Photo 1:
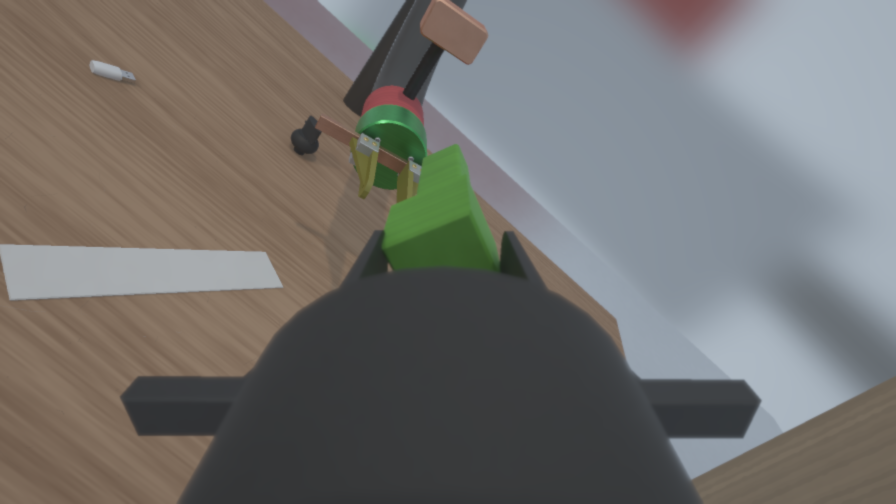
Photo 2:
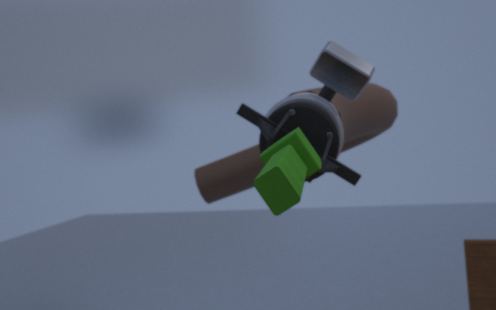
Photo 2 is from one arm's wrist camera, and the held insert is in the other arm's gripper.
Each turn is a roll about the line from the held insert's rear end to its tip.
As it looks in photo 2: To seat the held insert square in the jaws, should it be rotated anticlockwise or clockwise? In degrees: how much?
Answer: 24 degrees anticlockwise

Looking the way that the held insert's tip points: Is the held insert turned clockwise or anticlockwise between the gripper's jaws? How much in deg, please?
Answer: 24 degrees anticlockwise

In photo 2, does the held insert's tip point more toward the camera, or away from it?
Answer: Toward
